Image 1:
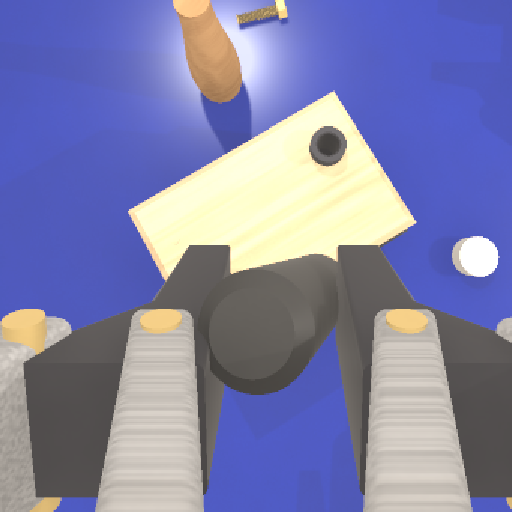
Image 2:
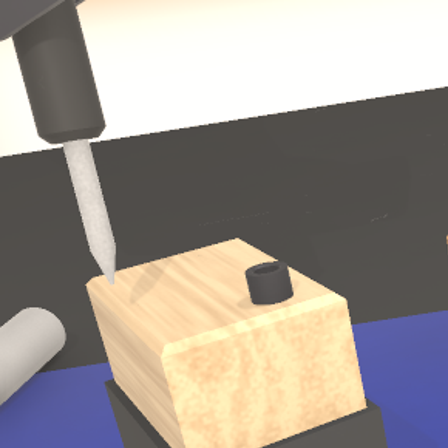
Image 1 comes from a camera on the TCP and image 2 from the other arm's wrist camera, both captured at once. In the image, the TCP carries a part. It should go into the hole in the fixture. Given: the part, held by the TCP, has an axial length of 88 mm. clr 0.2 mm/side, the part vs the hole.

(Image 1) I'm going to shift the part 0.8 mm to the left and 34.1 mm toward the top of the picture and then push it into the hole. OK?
Not yet. Tilt the part's top 11° to the right and 2° toward the top of the picture, pivoting on its leading end. Then make that move, and guide it straight in.
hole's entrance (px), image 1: [328, 143]
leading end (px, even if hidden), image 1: [334, 278]
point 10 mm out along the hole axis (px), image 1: [331, 136]
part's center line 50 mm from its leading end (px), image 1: [303, 298]
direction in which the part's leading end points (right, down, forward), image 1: [0.18, 0.16, 0.97]
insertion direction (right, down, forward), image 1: [0.00, 0.20, 0.98]
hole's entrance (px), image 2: [266, 268]
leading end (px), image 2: [112, 284]
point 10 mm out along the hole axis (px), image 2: [256, 225]
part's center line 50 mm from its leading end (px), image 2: [51, 51]
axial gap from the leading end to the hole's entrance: 1.0 mm
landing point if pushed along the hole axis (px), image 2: [113, 288]
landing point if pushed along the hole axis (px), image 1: [334, 277]
